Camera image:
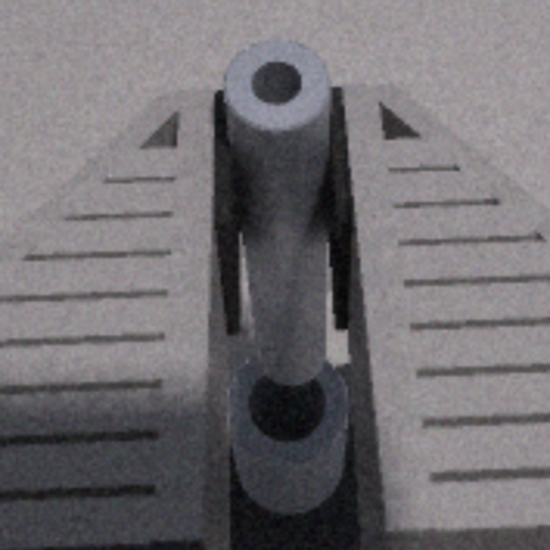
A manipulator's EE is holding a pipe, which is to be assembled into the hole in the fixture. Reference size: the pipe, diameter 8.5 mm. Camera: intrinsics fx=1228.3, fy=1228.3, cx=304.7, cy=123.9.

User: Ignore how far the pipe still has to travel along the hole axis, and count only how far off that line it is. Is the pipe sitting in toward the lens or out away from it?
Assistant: out
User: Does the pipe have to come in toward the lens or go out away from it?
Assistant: in
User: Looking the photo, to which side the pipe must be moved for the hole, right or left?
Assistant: Left
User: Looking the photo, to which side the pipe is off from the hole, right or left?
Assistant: Right
